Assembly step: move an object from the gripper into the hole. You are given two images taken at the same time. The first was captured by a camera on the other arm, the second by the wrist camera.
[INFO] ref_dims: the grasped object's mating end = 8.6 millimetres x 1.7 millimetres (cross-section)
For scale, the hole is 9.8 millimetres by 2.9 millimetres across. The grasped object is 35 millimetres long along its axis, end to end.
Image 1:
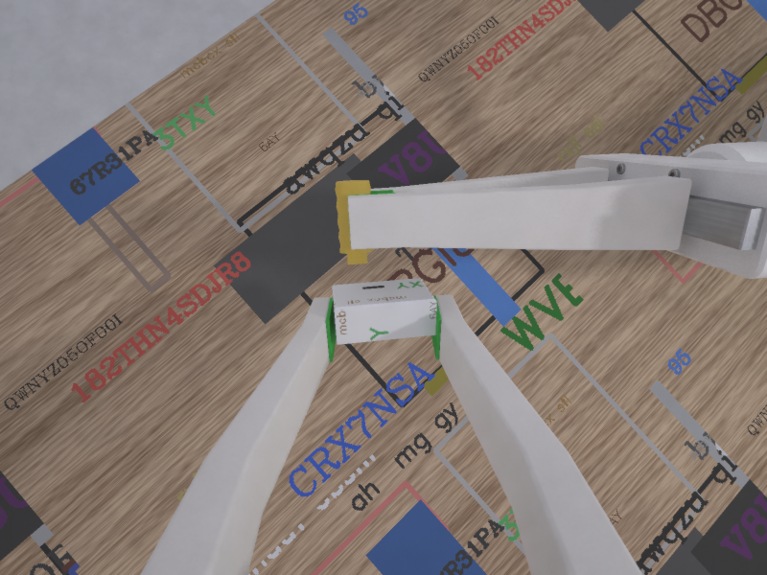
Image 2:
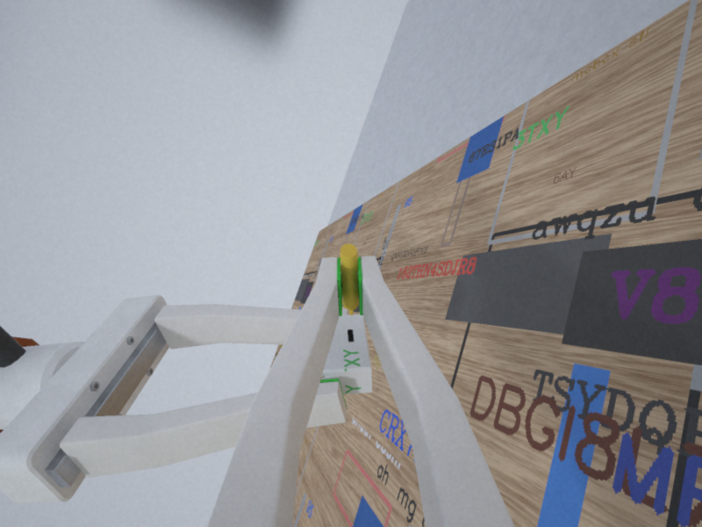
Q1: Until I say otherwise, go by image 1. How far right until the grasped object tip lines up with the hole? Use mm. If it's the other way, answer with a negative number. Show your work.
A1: Tip at (357, 263), hole at (373, 287)
Gap along the axis ≈ 11.2 mm
Pushed straight in, it lands at (359, 287)
Its miss has a component of 14.5 px left
Scale that way ≈ 2.27 px/mm
Offset = 14.5 / 2.27 = 6.4 mm
Final answer: 6.4
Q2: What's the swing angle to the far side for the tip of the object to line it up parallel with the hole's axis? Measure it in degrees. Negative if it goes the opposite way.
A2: 0
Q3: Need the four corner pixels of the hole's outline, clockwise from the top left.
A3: (362, 287), (384, 285), (384, 287), (362, 289)
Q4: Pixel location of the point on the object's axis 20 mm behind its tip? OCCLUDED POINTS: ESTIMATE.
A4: (354, 217)
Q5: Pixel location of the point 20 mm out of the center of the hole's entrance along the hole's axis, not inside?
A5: (371, 243)
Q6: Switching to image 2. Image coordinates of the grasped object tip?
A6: (350, 310)
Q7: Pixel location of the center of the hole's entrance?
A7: (350, 335)
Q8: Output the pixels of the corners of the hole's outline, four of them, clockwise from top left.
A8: (347, 329), (352, 329), (354, 342), (348, 342)
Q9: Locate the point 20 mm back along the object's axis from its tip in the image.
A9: (349, 277)
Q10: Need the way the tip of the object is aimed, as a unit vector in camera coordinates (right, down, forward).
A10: [0.03, 0.86, 0.51]
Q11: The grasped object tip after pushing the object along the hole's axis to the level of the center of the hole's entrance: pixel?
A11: (351, 327)
